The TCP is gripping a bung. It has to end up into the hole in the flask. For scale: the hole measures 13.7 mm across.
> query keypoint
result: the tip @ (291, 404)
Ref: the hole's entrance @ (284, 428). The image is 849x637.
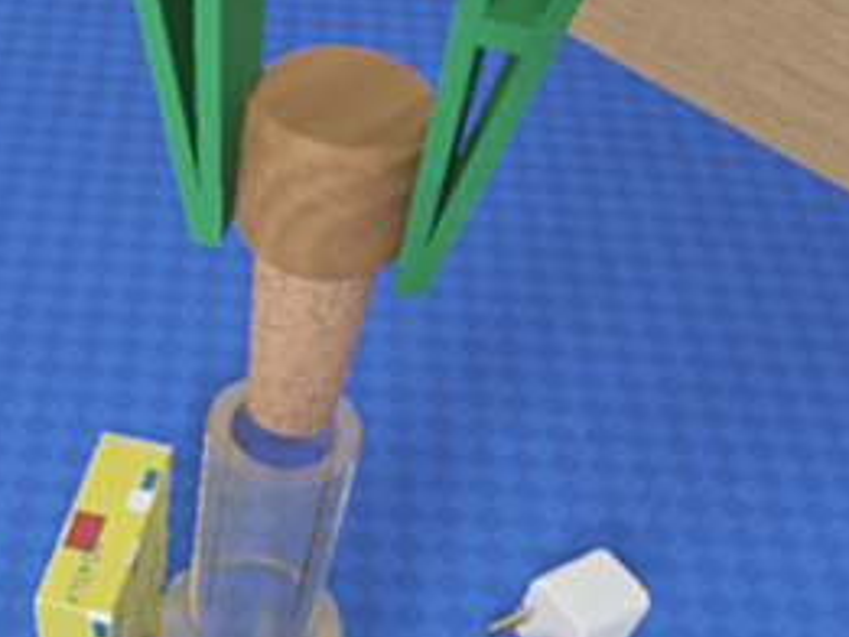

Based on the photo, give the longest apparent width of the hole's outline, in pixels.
111 px
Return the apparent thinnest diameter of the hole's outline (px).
80 px
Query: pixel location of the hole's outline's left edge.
(229, 419)
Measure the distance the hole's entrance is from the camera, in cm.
14.3 cm
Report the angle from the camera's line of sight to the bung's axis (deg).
47 degrees
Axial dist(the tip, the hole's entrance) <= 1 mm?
no
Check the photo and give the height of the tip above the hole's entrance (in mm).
3.8 mm
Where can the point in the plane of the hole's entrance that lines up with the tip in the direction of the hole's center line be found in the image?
(287, 427)
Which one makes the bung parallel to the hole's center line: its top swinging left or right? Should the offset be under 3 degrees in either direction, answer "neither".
neither
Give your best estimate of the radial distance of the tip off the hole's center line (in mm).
0.4 mm
